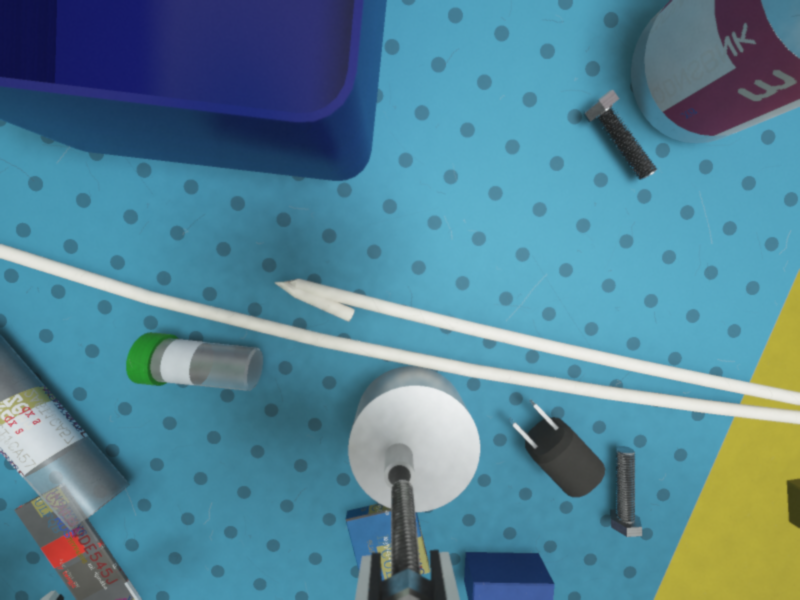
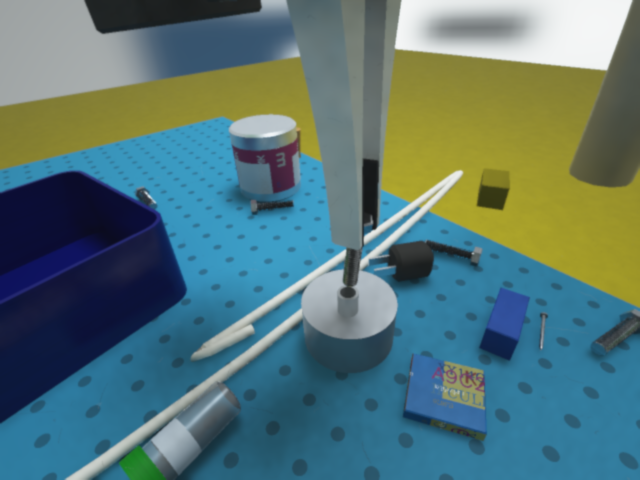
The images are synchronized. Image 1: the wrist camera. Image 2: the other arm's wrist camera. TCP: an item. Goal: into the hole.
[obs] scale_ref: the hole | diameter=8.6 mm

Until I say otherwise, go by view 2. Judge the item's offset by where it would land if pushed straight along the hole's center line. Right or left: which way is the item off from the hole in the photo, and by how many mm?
Right, 1 mm
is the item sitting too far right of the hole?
yes
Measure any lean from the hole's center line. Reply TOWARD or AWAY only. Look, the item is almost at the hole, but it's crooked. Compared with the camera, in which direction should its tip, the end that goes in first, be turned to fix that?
TOWARD
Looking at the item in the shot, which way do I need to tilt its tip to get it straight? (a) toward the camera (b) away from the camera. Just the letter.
a
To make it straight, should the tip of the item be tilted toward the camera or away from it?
The tip should be tilted 2° toward the camera.
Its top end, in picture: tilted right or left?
right
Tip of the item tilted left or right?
Left
